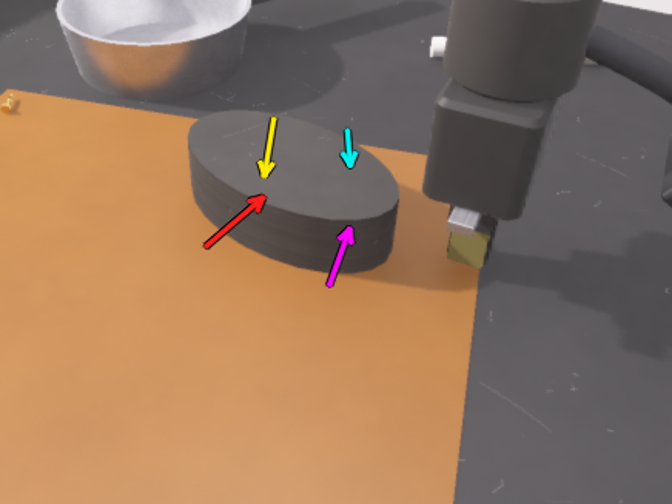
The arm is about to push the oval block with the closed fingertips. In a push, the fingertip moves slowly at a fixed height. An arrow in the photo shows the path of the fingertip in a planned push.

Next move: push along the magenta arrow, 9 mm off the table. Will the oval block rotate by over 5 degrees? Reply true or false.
true

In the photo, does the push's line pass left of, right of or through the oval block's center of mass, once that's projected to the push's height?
Right of it

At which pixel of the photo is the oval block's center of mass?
(288, 186)

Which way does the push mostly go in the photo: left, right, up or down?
up

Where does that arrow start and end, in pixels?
From (329, 284) to (349, 228)
